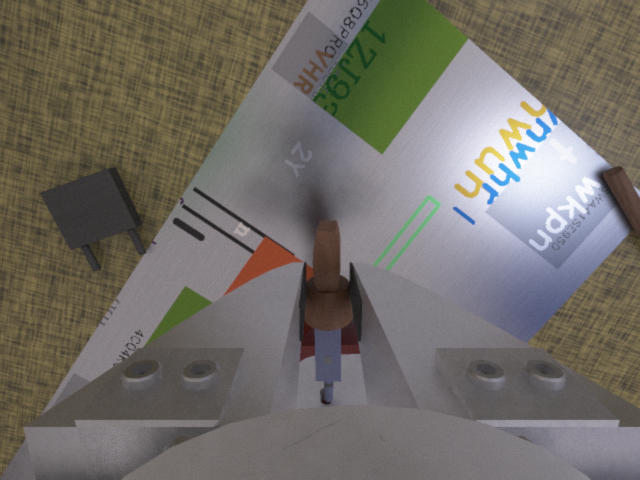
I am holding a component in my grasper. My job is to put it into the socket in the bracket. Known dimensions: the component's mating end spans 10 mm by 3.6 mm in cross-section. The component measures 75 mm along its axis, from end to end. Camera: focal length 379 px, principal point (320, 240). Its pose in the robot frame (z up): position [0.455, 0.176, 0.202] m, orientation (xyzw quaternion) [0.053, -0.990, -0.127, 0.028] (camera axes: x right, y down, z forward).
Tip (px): (328, 395)
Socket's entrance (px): (325, 396)
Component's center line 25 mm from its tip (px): (328, 343)
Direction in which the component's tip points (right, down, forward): [0.01, 0.96, 0.28]

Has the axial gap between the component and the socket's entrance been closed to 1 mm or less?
Yes
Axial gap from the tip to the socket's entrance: 0.3 mm
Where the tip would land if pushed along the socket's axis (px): (328, 395)
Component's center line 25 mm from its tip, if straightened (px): (329, 342)

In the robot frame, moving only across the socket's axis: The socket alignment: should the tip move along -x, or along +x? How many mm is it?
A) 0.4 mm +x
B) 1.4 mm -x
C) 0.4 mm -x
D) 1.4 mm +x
D

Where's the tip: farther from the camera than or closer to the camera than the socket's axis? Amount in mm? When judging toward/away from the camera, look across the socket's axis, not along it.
0.3 mm farther

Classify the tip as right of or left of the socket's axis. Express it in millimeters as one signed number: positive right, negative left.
+1.4

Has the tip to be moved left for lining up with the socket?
Yes

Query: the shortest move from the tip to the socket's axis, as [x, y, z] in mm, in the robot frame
[1.4, 0.2, 0.2]

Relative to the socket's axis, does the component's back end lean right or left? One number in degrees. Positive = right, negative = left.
-1

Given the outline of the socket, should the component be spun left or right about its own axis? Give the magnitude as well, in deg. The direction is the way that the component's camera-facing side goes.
6 degrees right

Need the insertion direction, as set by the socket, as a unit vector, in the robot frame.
[-0.11, 0.99, 0.00]

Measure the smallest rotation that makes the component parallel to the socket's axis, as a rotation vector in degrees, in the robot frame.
[1, 0, -1]

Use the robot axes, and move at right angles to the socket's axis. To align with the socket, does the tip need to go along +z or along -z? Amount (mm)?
0.2 mm +z
